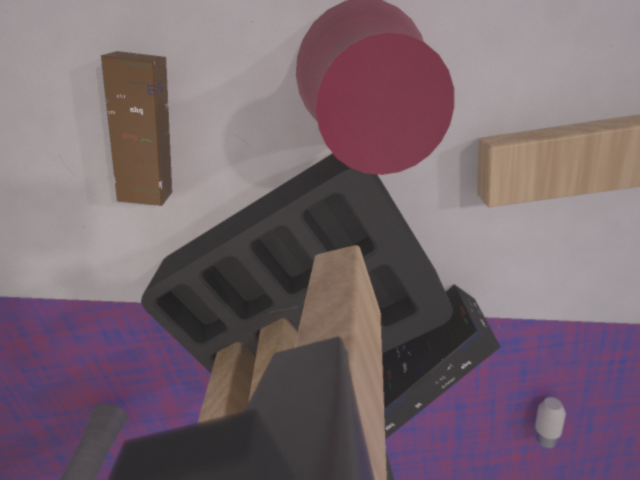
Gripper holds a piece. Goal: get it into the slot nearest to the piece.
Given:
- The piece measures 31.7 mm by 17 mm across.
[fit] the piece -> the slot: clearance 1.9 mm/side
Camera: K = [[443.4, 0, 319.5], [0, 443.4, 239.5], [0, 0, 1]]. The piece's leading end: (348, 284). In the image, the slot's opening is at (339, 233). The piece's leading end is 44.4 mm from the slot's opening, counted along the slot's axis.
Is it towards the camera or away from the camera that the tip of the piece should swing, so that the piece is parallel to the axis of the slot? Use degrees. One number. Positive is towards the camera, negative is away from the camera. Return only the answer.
+2.6
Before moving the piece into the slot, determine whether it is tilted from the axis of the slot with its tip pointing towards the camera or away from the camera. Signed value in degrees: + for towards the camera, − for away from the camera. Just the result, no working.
-2.6
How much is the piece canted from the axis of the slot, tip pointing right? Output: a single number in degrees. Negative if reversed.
+6.0
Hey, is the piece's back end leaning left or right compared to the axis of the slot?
left
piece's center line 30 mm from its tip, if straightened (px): (354, 338)
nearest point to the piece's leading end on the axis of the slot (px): (345, 287)
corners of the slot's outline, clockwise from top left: (299, 215), (338, 192), (377, 250), (340, 270)
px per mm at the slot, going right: 2.1
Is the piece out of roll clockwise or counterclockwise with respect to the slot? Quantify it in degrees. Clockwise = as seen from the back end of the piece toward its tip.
clockwise, 14.5 deg
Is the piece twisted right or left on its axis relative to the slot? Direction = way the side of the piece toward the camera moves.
right
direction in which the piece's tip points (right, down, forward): [0.10, -0.45, 0.89]
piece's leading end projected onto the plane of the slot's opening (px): (342, 230)
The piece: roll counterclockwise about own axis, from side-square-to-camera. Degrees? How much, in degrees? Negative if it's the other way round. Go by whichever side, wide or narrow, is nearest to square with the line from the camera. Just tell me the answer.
+20.2
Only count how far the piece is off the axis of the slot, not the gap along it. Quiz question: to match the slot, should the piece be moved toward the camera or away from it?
Away from it
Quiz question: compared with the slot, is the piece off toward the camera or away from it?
Toward it
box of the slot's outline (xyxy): [299, 192, 377, 270]
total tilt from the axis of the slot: 6.5 deg
